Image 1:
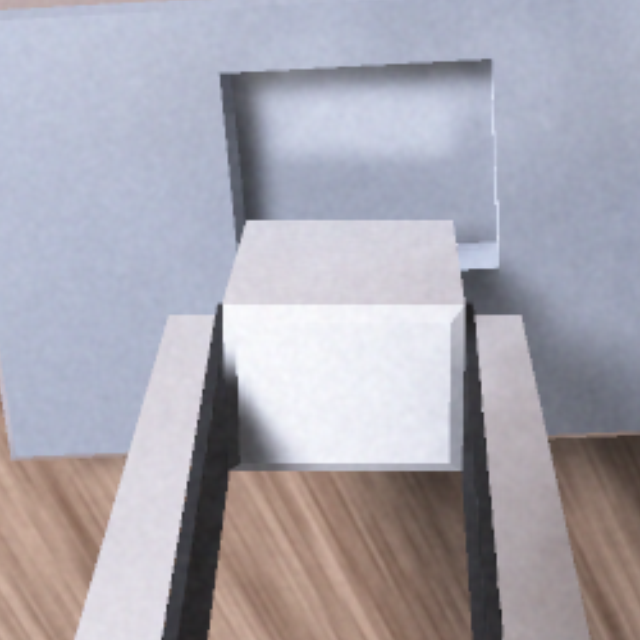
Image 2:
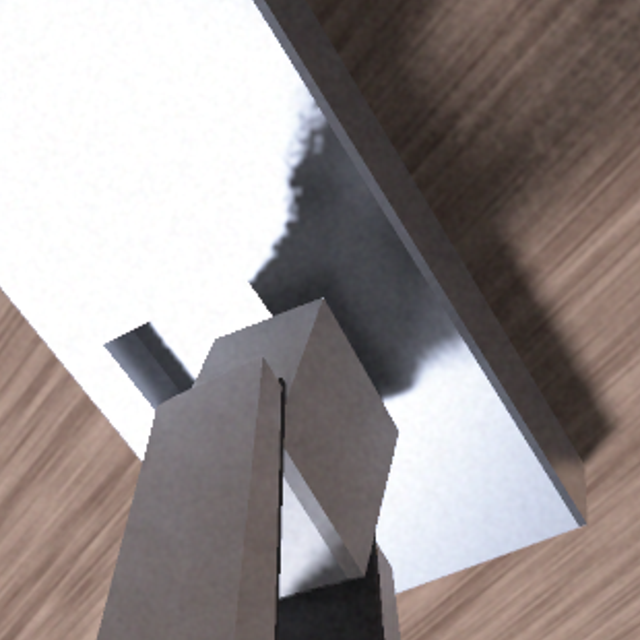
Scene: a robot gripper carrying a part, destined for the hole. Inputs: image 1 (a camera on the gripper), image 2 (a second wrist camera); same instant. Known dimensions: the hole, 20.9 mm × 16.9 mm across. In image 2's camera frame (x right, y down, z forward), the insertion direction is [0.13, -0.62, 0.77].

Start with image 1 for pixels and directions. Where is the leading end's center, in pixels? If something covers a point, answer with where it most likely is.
(350, 290)

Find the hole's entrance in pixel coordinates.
(362, 172)

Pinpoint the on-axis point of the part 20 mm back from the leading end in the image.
(345, 377)

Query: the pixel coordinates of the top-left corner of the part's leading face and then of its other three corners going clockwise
(259, 229), (440, 229), (438, 350), (263, 350)

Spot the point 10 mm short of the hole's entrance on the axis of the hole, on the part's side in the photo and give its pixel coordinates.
(356, 211)

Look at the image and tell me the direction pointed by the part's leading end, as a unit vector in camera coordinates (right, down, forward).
[0.00, -0.35, 0.94]

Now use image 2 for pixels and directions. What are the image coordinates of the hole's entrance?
(230, 390)

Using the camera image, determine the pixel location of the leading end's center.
(309, 380)

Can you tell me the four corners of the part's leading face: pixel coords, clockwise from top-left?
(229, 338), (321, 303), (388, 421), (299, 450)

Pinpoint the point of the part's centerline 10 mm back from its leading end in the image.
(288, 440)

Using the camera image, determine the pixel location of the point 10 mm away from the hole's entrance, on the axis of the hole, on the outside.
(211, 449)

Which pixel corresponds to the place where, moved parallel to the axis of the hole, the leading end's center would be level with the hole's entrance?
(312, 367)

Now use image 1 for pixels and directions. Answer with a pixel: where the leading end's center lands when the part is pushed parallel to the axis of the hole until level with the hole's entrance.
(351, 280)

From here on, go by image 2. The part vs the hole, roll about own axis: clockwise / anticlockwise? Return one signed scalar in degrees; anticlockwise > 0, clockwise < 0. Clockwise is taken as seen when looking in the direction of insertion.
-3.4

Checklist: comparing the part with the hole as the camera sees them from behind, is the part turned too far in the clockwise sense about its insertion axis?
Yes

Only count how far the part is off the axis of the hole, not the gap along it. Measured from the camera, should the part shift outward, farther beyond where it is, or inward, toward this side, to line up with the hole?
Outward

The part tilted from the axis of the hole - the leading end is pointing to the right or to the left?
right

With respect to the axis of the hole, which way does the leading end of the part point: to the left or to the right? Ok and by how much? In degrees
right, 3.6°
